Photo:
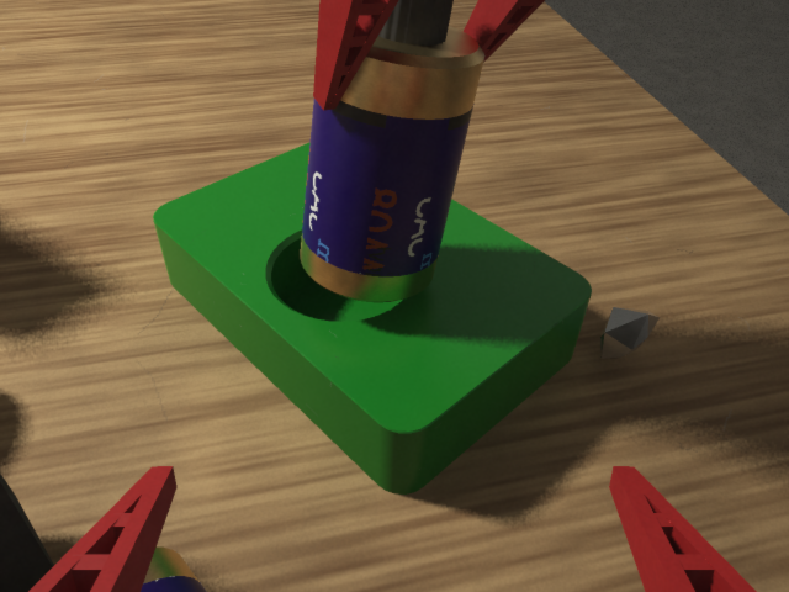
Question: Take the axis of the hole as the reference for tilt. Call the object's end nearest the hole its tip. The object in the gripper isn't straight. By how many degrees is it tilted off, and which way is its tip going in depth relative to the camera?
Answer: 6°, tip toward the camera

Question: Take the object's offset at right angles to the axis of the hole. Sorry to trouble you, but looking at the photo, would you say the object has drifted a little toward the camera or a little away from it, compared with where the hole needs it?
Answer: toward

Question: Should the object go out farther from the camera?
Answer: Yes

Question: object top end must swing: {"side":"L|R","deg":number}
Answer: {"side":"L","deg":8}

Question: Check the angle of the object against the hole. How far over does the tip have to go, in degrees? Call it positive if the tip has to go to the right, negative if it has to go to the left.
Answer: +8°

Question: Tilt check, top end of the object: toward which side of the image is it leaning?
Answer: Right

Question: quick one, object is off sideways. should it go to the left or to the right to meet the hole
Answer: to the left

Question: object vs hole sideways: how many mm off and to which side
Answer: 7.4 mm, right
